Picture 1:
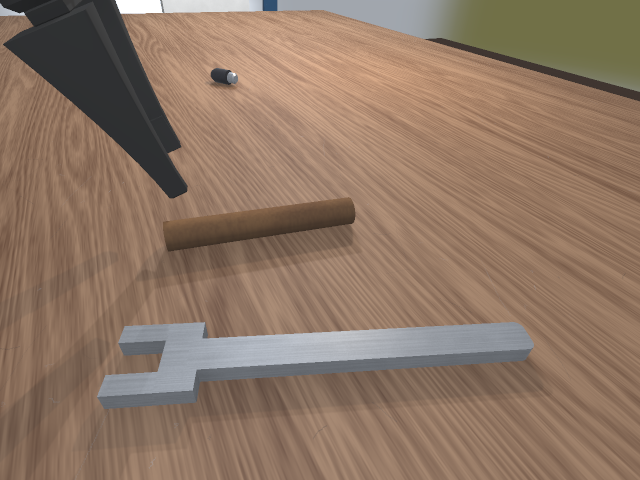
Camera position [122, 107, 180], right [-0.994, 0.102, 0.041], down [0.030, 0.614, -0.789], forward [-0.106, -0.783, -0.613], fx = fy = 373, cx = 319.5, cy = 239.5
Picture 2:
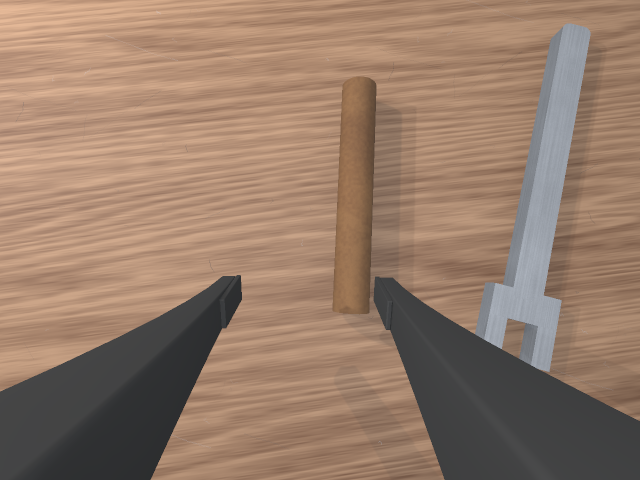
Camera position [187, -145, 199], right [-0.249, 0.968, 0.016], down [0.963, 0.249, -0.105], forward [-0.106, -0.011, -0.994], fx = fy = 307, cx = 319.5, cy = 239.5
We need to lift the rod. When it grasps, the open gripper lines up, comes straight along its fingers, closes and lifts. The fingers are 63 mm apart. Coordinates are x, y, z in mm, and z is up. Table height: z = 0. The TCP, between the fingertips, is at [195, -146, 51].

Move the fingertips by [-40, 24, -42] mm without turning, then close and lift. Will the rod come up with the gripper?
Yes

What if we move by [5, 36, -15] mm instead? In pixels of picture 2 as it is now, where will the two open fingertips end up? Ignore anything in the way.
[313, 311] and [433, 312]

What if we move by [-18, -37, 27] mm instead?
[147, 222] and [307, 224]
